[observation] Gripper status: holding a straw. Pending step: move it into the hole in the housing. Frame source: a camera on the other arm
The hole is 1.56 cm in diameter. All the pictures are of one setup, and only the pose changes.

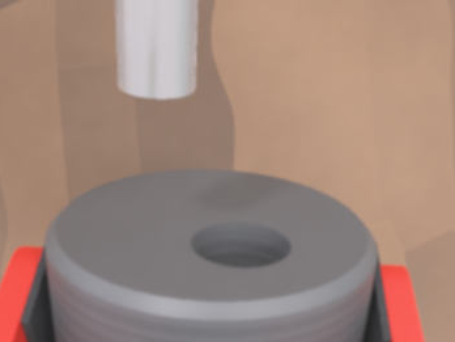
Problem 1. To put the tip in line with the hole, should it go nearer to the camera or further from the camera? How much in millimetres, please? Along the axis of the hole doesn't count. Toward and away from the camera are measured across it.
2.0 mm nearer
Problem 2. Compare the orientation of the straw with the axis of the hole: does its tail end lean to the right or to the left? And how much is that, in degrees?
1° right
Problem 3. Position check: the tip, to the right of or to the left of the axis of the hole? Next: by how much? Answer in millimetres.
12.7 mm left
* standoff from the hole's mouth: 22.5 mm

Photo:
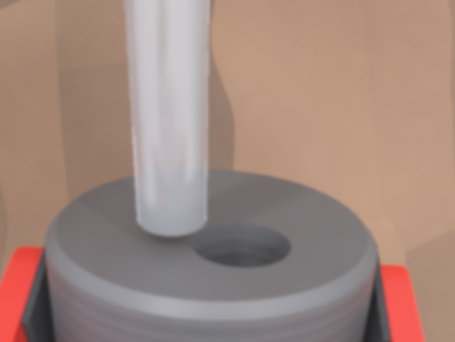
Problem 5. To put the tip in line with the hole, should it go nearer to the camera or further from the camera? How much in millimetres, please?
1.5 mm nearer
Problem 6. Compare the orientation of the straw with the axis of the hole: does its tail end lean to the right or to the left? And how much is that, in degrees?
1° left
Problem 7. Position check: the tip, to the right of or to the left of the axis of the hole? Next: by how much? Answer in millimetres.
10.7 mm left
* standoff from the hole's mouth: 3.2 mm
